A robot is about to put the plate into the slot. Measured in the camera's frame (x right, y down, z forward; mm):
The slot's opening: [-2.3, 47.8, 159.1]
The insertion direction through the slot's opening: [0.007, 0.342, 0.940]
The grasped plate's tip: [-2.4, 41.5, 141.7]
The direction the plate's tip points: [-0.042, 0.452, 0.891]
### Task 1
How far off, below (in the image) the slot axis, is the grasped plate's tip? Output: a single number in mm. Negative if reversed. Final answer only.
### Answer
0.0

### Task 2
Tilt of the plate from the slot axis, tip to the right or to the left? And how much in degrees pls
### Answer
3° left

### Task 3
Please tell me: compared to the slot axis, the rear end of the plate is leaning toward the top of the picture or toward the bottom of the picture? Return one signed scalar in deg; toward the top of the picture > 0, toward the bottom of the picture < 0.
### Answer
7
